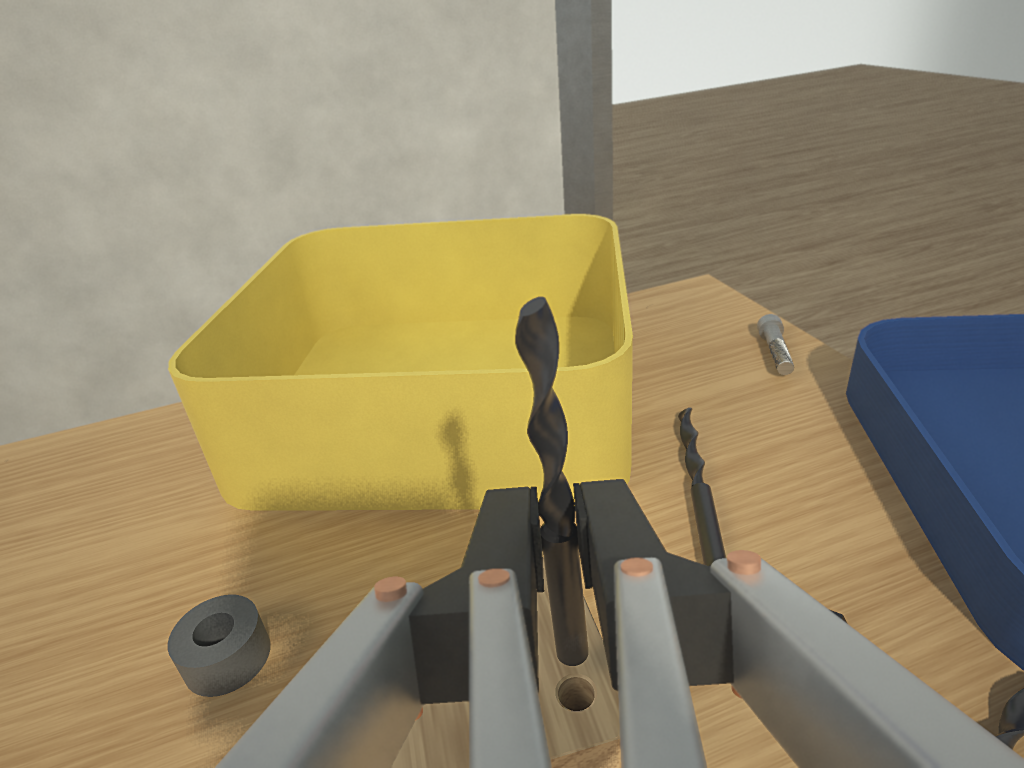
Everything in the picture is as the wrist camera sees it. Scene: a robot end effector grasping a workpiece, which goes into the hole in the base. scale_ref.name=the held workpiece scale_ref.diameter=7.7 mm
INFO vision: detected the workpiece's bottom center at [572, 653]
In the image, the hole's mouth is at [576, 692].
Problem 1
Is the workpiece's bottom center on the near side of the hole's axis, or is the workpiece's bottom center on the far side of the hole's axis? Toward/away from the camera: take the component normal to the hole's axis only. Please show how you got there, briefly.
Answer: Bottom at [572, 653], hole at [576, 692]
Gap along the axis ≈ 7.0 mm
Pushed straight in, it lands at [573, 671]
Its miss has a component of 20.3 px to the far side
Scale that way ≈ 3.77 px/mm
Offset = 20.3 / 3.77 = 5.4 mm
Answer: far side
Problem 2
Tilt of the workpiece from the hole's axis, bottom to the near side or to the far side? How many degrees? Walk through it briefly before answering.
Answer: If it were straight, the workpiece would be seen about 36° from end-on
It's seen about 36° from end-on
Its back end leans 36 - 36 = 0°
Answer: 0°
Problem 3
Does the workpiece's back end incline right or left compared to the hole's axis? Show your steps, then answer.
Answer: Bottom at [572, 653]
50 mm back along its center line: [554, 495]
If it were straight, that would be at [563, 497]
The difference has a component of 8.6 px left
At about 4.99 px/mm, that's 8.6 / 4.99 = 1.7 mm
Its back end leans asin(1.7 / 50) = 2° that way, so its bottom points right
Answer: left
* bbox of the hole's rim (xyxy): [557, 675, 594, 709]
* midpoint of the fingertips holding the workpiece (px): [557, 515]
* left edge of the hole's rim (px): [557, 692]
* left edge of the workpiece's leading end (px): [559, 654]
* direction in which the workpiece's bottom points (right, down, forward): [0.12, 0.85, 0.52]
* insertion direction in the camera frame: [0.09, 0.84, 0.53]
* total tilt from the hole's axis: 2°
